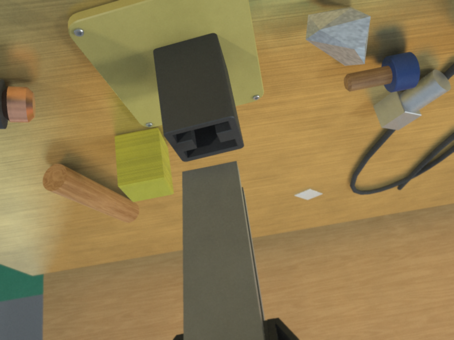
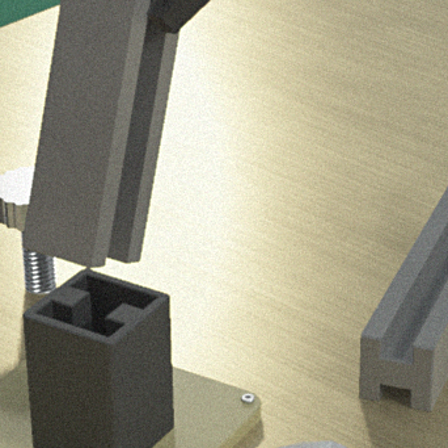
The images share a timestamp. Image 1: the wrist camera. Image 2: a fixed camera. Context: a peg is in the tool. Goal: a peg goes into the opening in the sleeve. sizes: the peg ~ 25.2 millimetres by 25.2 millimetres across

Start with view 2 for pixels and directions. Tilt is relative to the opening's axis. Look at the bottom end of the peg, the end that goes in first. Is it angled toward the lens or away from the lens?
toward
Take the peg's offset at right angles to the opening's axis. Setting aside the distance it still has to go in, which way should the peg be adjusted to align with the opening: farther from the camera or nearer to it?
Farther
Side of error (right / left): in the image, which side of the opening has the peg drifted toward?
Left
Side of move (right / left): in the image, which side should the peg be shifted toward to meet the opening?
Right
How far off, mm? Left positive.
3.9 mm
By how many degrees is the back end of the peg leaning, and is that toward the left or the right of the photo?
12°, toward the right.
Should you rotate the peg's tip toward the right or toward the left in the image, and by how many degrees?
Toward the right, 12°
